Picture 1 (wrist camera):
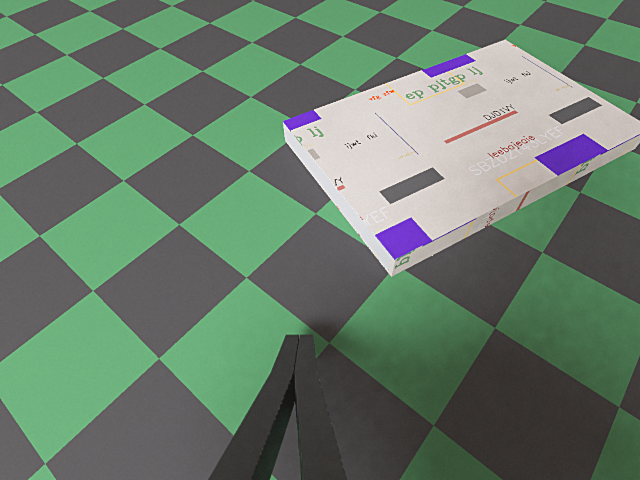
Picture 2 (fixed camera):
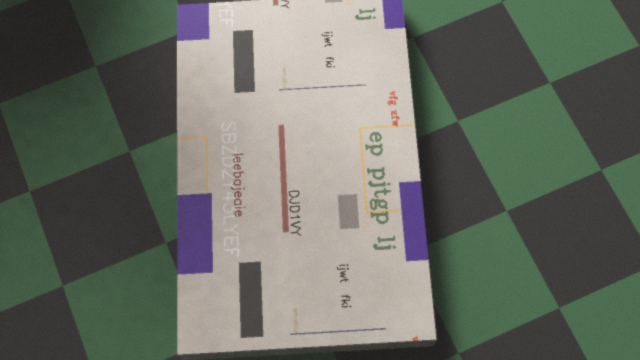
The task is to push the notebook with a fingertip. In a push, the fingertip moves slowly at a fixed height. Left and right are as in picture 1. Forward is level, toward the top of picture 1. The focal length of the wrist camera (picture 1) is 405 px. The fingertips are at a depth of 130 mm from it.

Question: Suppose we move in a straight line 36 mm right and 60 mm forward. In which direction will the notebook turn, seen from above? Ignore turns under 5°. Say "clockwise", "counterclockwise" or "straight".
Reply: straight
